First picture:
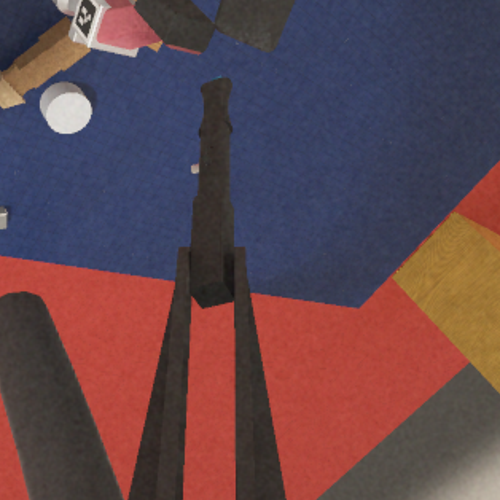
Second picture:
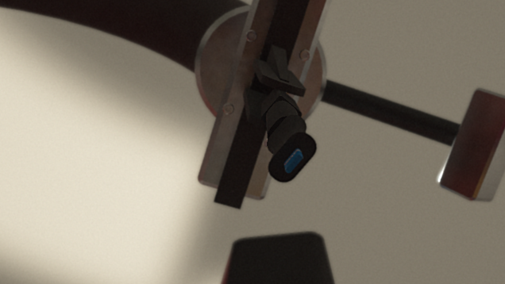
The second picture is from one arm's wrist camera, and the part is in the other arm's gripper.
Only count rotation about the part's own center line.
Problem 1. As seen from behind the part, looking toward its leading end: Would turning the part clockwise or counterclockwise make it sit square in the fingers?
clockwise
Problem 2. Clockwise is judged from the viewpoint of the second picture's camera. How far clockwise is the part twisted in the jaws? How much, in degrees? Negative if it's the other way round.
+22
